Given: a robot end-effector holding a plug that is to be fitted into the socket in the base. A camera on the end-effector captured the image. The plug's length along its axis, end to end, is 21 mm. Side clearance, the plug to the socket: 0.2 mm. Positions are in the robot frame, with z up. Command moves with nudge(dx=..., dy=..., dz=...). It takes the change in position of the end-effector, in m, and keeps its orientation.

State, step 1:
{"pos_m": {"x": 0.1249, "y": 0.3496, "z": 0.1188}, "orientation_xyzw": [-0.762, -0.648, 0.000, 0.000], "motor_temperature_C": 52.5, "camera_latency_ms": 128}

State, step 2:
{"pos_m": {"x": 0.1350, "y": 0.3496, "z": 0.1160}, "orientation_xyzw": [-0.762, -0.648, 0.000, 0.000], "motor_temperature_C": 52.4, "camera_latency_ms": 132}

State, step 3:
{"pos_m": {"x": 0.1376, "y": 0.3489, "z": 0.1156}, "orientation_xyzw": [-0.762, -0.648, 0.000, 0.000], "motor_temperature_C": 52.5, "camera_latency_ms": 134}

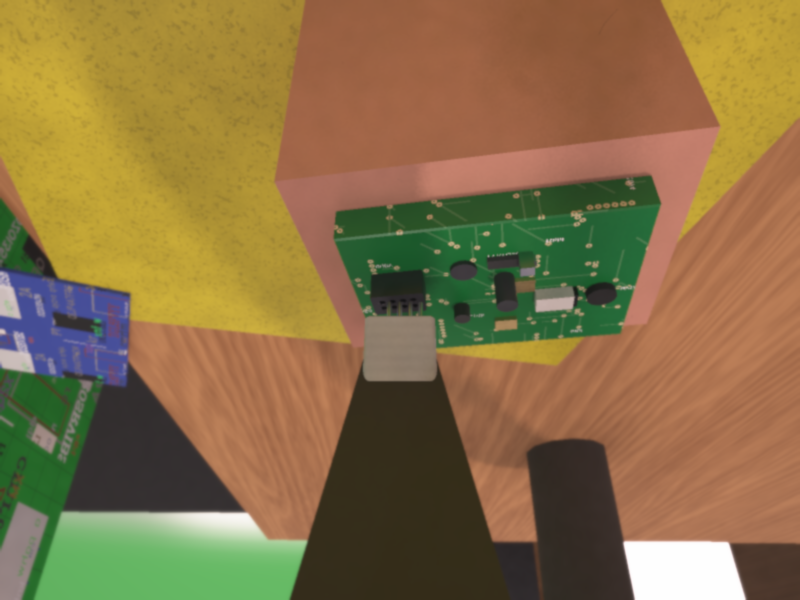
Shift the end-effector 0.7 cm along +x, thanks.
nudge(dx=0.0070, dy=0.0000, dz=0.0000)

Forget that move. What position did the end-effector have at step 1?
{"x": 0.1249, "y": 0.3496, "z": 0.1188}

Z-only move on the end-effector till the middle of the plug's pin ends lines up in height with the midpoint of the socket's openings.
nudge(dx=0.0000, dy=0.0000, dz=-0.0003)
